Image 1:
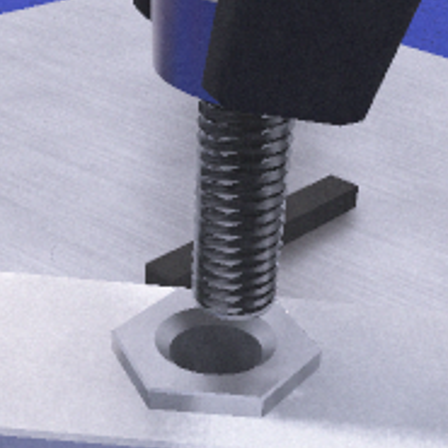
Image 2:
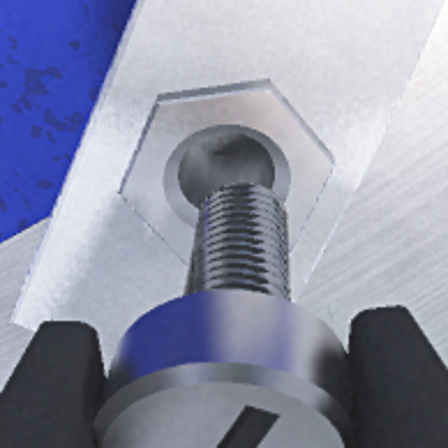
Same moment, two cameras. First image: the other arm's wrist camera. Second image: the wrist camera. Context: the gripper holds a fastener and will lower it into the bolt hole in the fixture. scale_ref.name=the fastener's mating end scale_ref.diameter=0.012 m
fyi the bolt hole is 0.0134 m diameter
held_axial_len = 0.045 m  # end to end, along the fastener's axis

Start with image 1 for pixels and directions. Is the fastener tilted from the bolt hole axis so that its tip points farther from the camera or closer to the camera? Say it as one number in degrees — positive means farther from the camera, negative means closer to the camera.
4
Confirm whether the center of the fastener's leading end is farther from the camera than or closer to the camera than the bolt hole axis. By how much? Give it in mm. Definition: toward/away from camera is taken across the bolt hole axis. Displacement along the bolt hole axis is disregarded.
2.7 mm farther
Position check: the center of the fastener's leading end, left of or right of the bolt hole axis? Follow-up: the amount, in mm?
2.2 mm right
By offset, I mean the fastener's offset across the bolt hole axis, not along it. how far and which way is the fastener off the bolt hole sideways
2.2 mm right
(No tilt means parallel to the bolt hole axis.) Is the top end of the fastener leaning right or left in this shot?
Right.
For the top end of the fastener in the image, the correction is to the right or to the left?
left
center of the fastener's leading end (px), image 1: (233, 297)
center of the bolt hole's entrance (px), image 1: (216, 338)
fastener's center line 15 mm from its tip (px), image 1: (240, 203)
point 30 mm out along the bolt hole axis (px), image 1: (221, 135)
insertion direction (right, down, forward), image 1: [-0.09, 0.77, 0.64]
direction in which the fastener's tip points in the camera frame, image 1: [-0.12, 0.72, 0.68]
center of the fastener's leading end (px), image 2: (242, 218)
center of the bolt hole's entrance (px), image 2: (227, 181)
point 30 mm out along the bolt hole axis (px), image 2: (234, 308)
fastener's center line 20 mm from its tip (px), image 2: (236, 305)
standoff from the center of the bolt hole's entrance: 5.3 mm
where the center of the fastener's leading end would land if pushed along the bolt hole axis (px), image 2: (241, 200)
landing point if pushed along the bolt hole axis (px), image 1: (232, 328)
